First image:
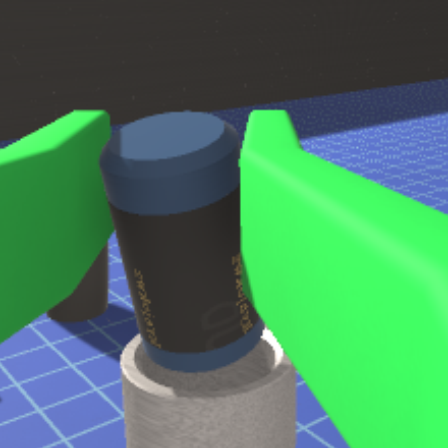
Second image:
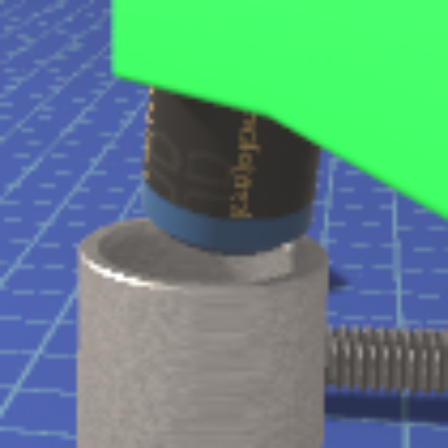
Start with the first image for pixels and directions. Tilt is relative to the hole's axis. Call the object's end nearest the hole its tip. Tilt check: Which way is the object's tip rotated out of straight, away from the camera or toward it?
The tip is rotated 11° away from the camera.

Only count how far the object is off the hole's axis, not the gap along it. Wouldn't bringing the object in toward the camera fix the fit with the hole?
No

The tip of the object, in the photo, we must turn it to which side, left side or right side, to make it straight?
left

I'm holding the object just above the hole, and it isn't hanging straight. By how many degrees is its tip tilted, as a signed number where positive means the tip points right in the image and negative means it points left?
7°
